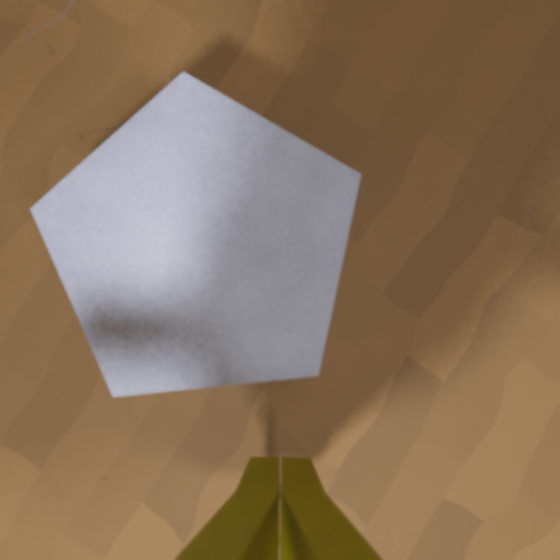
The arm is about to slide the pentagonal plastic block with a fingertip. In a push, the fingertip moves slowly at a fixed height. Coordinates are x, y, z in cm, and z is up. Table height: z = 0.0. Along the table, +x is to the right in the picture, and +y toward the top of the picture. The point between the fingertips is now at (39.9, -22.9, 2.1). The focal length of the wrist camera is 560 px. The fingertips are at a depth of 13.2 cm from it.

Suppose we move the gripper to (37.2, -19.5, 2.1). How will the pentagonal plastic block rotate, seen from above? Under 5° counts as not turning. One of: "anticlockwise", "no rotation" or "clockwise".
clockwise
